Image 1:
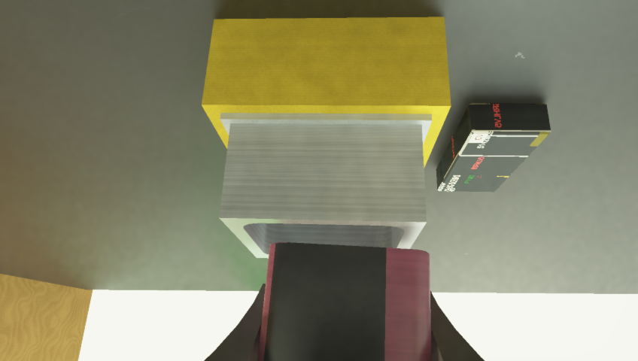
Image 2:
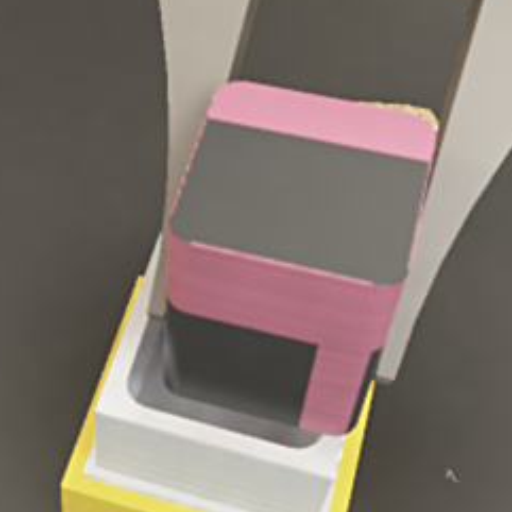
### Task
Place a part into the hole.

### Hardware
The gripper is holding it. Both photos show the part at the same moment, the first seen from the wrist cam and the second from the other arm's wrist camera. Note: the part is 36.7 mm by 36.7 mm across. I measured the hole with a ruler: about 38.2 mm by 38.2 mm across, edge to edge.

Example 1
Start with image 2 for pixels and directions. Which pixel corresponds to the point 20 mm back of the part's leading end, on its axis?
[287, 274]
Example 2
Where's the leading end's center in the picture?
[275, 337]
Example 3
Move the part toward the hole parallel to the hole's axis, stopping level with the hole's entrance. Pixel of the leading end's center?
[272, 350]
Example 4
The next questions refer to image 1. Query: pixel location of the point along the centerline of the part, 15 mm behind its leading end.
[345, 321]
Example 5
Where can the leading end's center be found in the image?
[348, 261]
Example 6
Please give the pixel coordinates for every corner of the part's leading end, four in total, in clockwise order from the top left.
[266, 240], [433, 249], [410, 276], [286, 269]
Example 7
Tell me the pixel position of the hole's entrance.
[325, 243]
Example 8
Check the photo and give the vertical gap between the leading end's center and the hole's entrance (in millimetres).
4.7
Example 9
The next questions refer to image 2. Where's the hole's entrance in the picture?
[240, 345]
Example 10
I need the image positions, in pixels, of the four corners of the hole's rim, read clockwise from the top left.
[172, 248], [356, 294], [318, 456], [118, 400]
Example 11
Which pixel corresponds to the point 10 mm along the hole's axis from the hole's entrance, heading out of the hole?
[246, 317]
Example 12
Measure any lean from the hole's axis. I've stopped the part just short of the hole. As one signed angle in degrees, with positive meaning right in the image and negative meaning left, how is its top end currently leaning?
-1.7°
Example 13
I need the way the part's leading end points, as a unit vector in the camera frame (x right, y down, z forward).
[0.06, 0.57, 0.82]
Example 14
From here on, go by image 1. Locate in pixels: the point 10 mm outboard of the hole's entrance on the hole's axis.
[324, 281]
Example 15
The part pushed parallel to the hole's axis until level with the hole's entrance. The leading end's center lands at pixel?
[348, 243]
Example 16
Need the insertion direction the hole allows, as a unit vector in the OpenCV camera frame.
[0.04, -0.94, 0.35]
